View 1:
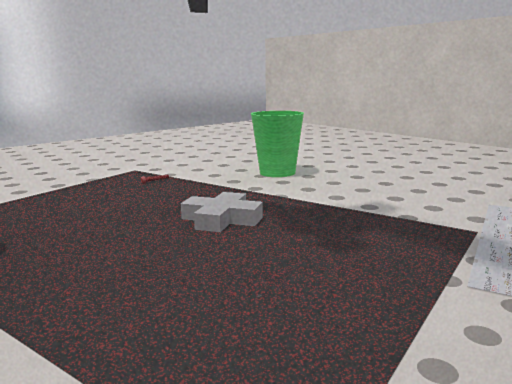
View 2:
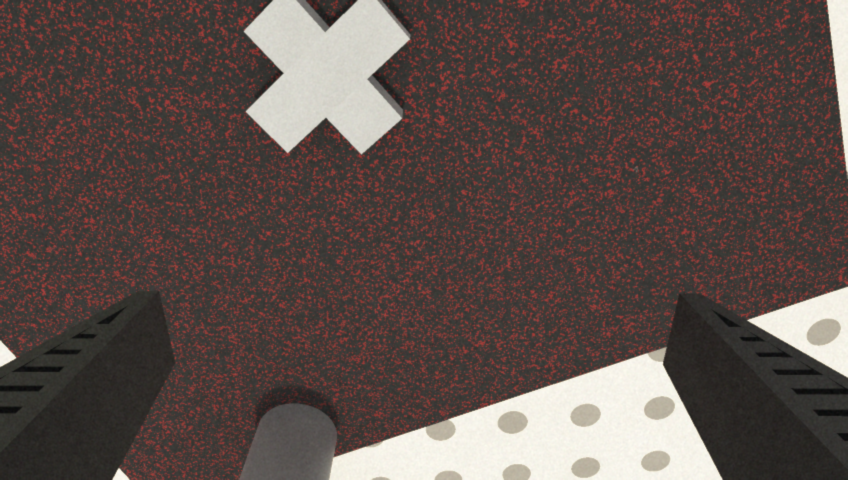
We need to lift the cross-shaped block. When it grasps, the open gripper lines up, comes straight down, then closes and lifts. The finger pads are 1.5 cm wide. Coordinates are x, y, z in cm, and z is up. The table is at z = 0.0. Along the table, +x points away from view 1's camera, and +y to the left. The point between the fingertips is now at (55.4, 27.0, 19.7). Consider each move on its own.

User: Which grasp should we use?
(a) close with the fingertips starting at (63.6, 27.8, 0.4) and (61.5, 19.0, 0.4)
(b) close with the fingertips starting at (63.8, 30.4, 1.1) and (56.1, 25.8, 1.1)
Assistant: (b)

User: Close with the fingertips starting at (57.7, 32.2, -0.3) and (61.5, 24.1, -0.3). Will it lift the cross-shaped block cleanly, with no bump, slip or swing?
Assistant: No

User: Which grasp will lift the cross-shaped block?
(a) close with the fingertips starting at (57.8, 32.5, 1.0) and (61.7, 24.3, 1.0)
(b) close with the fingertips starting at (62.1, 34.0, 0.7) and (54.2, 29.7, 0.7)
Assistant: (a)

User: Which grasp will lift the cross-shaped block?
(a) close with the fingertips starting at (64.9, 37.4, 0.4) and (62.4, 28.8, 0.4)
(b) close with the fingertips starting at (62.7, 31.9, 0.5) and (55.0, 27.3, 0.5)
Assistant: (b)

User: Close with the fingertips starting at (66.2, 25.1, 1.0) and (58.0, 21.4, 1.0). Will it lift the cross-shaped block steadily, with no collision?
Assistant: No.

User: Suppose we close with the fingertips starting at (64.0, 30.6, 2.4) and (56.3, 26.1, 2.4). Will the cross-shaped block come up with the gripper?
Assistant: No

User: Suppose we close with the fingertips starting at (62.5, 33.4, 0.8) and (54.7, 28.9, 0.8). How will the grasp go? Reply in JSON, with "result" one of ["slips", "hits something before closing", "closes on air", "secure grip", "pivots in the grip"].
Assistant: {"result": "slips"}

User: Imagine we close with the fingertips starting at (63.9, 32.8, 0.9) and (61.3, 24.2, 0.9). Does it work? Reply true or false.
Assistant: true

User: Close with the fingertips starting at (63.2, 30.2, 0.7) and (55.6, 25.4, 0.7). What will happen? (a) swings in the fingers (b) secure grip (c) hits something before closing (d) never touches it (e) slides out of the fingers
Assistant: b

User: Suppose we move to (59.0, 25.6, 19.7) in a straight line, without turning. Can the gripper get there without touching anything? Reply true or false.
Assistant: true

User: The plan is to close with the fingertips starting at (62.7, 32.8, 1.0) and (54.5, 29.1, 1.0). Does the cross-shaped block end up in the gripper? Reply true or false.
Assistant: false

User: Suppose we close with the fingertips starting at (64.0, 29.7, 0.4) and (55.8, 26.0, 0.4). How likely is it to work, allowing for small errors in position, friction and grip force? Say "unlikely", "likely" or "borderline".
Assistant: likely
